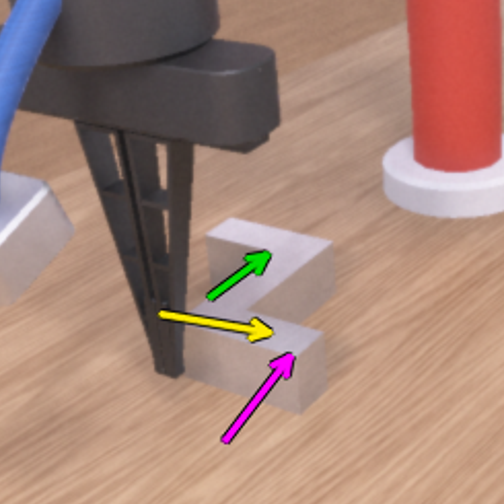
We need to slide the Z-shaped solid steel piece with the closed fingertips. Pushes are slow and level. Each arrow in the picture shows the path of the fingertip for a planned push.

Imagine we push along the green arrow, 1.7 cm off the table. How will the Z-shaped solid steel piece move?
It slides, and turns clockwise by about 5° (seen from above).

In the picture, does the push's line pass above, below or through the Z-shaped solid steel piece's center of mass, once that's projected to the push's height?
Above it

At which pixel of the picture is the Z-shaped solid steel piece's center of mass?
[262, 306]

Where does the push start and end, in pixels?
From [210, 296] to [266, 255]
